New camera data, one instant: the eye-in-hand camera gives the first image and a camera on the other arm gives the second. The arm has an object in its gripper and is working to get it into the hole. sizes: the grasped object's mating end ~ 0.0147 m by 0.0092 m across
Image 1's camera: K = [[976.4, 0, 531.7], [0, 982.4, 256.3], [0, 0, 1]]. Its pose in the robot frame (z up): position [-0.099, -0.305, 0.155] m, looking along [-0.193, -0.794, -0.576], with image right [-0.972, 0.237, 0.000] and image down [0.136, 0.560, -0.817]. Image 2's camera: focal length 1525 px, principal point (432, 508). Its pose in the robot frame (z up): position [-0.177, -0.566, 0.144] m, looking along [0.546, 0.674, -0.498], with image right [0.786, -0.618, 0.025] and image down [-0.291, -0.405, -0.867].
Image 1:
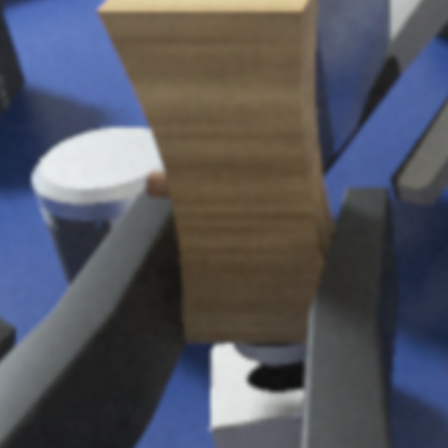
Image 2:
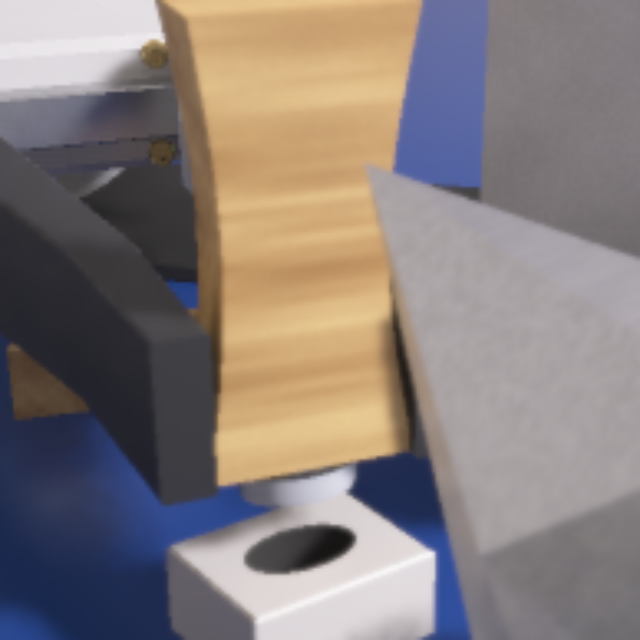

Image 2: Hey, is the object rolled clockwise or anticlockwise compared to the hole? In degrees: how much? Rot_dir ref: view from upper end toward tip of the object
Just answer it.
14 degrees clockwise

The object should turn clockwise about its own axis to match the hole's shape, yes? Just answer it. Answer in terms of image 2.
no

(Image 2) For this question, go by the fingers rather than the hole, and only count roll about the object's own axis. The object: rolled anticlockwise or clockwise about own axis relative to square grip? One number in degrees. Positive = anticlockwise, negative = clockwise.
0

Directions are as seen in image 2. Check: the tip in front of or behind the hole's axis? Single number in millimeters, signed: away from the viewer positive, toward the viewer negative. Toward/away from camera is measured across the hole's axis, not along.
2.2

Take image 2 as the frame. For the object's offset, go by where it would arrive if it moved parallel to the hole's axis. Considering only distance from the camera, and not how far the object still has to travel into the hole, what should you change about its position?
Move it closer to the camera

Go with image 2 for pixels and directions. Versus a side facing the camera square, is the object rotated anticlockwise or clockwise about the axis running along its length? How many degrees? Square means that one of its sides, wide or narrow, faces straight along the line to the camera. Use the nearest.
20 degrees anticlockwise
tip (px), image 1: (280, 346)
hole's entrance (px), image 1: (292, 372)
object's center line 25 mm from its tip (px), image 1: (254, 213)
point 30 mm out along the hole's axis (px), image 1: (264, 219)
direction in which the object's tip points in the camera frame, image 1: [0.00, 0.82, 0.58]
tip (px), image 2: (298, 487)
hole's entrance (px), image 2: (300, 548)
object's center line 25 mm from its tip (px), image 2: (294, 295)
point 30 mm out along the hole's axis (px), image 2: (296, 322)
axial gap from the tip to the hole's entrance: 7.4 mm
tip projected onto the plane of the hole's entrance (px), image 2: (299, 539)
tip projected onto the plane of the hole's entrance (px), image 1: (286, 380)
